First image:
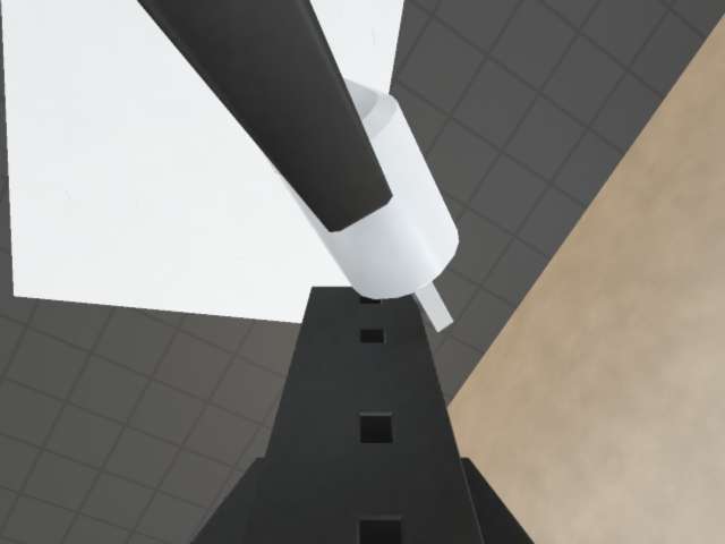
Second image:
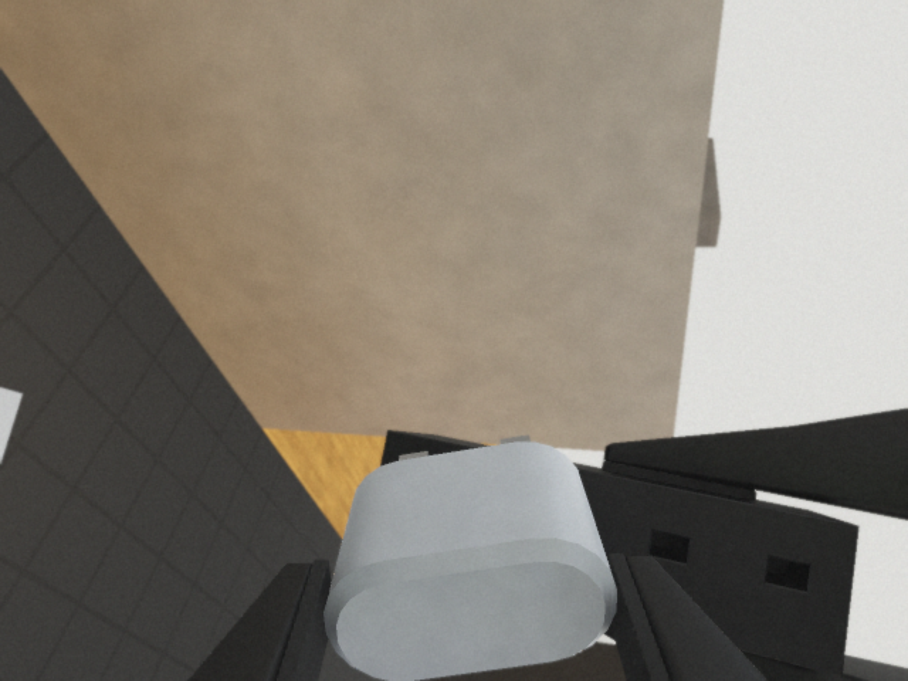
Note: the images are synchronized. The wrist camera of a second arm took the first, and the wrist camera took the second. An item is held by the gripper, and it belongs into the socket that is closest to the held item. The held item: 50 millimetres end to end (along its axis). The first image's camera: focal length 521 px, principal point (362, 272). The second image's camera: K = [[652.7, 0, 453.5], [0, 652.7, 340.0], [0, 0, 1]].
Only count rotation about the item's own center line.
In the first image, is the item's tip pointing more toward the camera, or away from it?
Away
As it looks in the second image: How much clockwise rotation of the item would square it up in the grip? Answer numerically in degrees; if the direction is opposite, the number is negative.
9
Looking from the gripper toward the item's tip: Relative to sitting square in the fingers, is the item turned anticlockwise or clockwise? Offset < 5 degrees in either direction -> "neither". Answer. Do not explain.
Anticlockwise
